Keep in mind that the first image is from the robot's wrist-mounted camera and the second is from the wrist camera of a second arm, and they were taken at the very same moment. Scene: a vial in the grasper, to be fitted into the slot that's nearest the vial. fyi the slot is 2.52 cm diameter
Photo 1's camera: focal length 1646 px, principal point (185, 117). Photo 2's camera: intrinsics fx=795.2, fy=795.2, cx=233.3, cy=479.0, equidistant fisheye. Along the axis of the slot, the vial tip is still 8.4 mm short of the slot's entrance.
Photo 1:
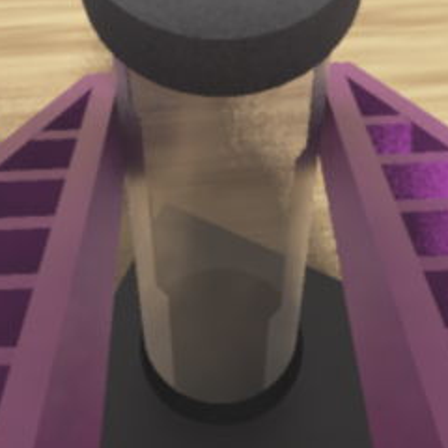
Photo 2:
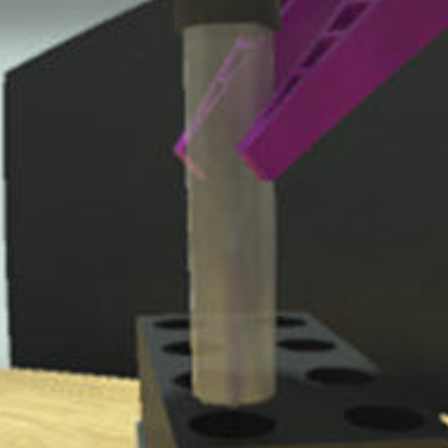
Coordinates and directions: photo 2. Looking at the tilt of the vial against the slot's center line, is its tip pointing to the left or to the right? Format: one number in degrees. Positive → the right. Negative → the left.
2
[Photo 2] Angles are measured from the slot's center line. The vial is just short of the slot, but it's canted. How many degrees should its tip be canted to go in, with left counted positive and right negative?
+2°
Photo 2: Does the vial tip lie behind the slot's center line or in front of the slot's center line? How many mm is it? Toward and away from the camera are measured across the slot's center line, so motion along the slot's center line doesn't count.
0.4 mm behind
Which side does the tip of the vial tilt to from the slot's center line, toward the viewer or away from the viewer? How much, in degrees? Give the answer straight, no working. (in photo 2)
0°
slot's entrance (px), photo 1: (221, 345)
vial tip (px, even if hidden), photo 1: (220, 332)
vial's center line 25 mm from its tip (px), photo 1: (220, 268)
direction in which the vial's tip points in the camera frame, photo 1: [0.02, 0.46, 0.89]
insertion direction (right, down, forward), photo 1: [0.04, 0.44, 0.90]
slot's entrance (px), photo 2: (232, 424)
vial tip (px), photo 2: (234, 395)
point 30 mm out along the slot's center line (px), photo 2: (233, 319)
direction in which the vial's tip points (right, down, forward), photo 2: [0.02, 0.92, 0.39]
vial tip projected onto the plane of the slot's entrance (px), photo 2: (234, 423)
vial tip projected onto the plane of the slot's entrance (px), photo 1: (221, 349)
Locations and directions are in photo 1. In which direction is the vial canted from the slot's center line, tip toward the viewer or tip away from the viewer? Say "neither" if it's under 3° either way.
neither
